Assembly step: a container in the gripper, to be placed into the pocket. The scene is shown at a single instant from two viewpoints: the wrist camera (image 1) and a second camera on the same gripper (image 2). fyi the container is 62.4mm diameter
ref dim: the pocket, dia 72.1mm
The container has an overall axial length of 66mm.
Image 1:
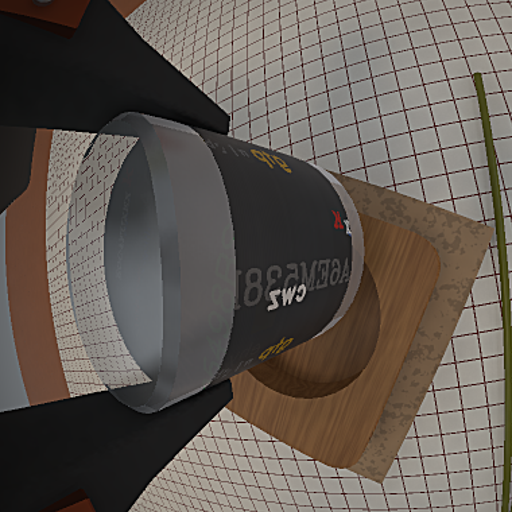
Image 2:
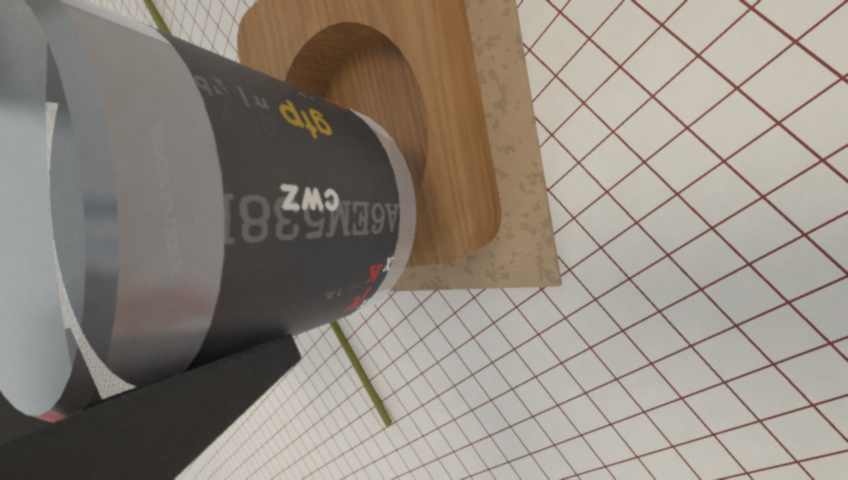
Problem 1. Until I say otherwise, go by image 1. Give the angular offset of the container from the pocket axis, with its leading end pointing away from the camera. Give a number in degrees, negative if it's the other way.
-9
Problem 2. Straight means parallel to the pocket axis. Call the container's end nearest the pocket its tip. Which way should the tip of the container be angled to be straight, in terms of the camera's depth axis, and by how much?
Away from the camera, 9°
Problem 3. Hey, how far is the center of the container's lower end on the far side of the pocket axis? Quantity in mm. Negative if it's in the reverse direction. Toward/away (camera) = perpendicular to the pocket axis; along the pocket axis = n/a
-7.9
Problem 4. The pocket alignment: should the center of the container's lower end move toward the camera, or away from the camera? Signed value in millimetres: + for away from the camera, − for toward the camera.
7.9
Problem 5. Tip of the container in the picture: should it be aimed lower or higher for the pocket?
lower
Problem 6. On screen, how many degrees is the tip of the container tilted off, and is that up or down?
3°, up
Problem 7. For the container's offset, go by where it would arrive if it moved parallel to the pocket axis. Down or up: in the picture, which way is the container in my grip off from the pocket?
up
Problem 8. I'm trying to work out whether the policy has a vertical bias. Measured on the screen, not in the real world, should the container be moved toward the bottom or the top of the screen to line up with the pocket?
Bottom
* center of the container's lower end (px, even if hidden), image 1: [285, 250]
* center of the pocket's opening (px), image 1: [291, 312]
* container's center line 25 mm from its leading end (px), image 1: [232, 254]
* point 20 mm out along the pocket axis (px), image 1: [264, 320]
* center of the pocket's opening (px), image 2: [340, 142]
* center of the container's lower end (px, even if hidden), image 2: [332, 214]
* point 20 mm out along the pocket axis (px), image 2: [288, 139]
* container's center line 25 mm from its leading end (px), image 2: [260, 213]
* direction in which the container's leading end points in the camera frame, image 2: [0.47, -0.07, 0.88]
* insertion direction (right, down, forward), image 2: [0.55, -0.19, 0.81]
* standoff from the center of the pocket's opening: 13.4 mm
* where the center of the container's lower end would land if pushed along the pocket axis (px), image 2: [363, 209]
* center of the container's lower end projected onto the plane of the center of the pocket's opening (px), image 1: [302, 251]
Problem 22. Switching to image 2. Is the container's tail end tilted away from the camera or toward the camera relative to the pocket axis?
toward
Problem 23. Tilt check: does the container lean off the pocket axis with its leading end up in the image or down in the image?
down
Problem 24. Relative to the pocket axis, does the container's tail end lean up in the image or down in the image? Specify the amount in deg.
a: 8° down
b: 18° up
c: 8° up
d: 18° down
c
